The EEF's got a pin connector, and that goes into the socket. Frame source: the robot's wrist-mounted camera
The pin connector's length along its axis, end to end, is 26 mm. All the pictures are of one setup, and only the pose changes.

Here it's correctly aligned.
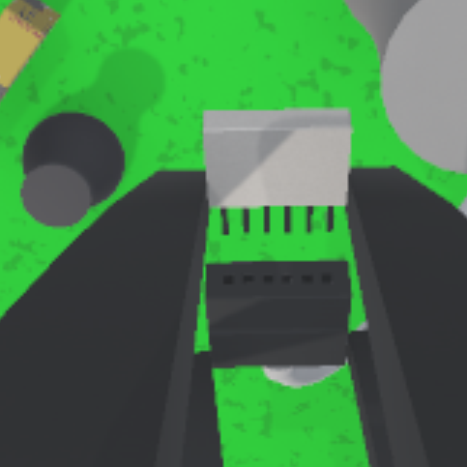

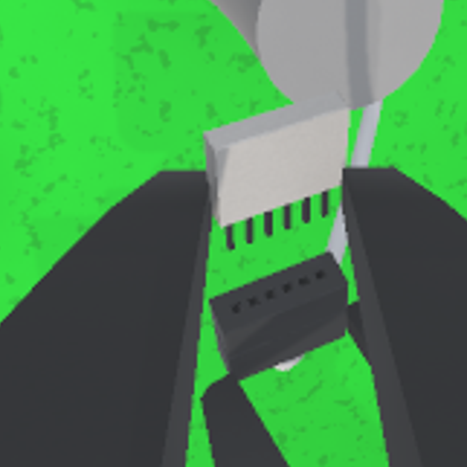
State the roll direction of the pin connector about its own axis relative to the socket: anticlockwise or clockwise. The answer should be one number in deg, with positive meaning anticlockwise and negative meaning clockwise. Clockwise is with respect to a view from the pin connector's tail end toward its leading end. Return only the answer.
1
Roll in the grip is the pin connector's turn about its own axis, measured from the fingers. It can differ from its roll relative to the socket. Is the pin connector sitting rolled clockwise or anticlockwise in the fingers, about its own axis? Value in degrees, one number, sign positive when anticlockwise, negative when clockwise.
24
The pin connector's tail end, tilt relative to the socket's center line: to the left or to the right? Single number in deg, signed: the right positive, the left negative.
2
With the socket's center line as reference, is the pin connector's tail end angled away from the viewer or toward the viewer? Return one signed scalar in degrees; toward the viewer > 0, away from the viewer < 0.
-8
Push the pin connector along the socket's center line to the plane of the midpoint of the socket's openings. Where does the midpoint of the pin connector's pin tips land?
(282, 299)
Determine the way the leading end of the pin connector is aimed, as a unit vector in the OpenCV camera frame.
[0.01, 0.70, 0.71]

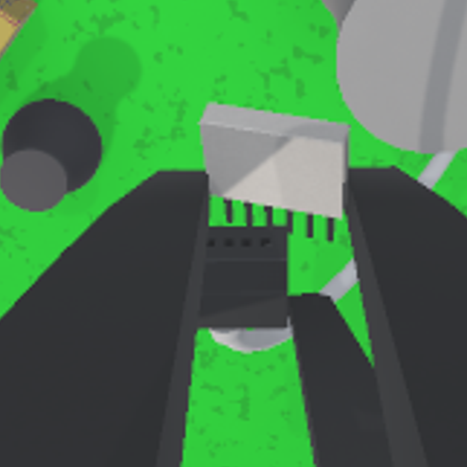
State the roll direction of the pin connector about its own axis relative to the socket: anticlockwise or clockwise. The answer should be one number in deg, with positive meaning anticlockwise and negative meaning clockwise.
-16
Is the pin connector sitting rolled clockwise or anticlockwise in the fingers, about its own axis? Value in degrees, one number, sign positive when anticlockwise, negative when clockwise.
-16
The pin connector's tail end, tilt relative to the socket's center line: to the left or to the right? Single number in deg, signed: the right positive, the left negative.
-2
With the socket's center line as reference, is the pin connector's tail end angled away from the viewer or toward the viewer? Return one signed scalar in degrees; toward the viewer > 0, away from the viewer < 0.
2
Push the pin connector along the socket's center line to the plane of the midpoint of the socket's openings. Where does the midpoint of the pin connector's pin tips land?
(279, 282)
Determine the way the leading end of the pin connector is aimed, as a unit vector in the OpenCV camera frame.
[0.04, 0.67, 0.74]

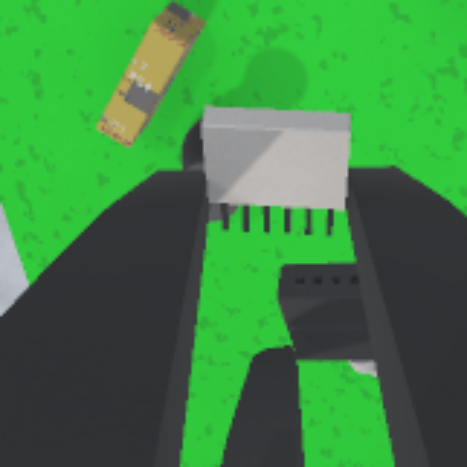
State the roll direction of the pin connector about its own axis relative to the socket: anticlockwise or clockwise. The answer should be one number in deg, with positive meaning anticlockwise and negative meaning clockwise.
2
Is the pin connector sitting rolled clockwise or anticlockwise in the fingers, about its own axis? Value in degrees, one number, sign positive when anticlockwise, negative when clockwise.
-6
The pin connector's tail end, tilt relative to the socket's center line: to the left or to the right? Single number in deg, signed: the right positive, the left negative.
11
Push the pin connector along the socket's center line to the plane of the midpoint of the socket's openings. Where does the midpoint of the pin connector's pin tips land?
(303, 311)
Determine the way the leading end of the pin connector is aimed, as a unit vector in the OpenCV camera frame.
[0.01, 0.70, 0.71]

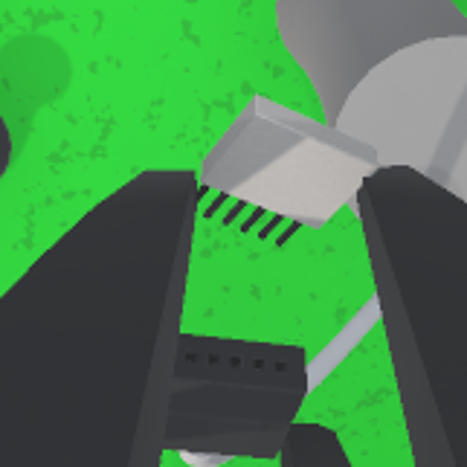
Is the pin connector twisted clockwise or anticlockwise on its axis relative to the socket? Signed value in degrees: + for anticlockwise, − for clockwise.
0
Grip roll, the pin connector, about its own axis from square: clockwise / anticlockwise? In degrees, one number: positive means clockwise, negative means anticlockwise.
0
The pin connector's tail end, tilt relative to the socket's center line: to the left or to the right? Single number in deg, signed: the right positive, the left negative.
19
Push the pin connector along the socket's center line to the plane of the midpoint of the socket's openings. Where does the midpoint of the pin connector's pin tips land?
(227, 246)
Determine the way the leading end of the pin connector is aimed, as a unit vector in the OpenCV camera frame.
[-0.52, 0.60, 0.61]

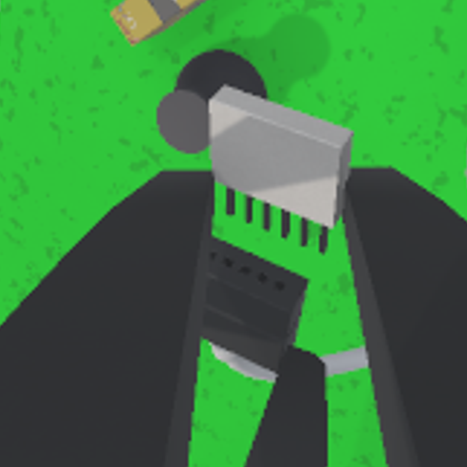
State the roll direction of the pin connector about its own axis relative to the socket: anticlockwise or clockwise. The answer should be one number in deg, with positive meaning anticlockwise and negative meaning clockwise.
-3
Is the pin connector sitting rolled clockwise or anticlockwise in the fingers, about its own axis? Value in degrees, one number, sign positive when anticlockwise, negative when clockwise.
-29
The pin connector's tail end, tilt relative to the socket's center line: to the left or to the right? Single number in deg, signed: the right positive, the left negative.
-5
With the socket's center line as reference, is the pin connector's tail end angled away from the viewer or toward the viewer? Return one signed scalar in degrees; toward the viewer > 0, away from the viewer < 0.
-5
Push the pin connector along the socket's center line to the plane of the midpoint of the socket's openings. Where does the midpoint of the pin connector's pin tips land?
(266, 286)
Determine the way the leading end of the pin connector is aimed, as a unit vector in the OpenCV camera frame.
[-0.02, 0.73, 0.68]

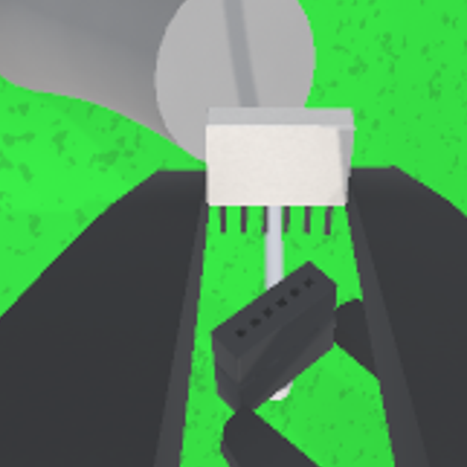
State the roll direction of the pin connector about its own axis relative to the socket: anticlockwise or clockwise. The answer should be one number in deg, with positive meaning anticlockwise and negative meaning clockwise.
-41
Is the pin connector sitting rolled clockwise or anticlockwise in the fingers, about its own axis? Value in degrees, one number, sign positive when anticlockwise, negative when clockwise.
0
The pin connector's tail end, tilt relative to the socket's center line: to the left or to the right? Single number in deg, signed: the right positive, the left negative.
2
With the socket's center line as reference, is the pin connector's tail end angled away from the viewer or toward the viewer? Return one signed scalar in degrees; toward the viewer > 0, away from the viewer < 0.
-1
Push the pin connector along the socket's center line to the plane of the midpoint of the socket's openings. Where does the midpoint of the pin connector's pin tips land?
(276, 325)
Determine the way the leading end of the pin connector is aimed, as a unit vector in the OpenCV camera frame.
[-0.02, 0.72, 0.70]

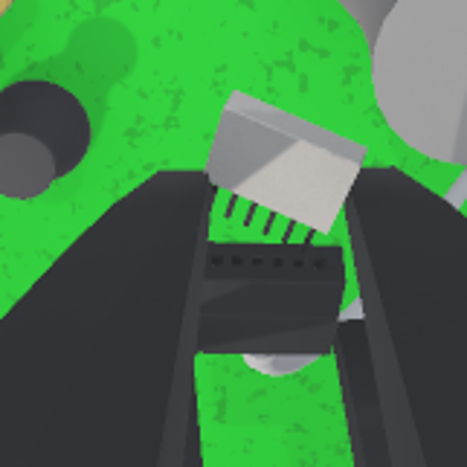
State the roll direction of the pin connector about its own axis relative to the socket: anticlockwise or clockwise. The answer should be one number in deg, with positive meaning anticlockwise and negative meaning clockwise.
-20
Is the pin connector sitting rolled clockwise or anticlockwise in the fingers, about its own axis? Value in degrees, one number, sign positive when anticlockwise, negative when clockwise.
-20
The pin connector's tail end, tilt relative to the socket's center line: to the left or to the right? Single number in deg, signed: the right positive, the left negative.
11
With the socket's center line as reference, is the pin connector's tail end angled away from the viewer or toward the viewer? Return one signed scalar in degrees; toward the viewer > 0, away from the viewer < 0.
2
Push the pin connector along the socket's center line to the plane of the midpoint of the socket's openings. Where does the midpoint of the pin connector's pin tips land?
(254, 242)
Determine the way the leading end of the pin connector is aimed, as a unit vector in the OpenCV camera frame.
[-0.25, 0.64, 0.73]
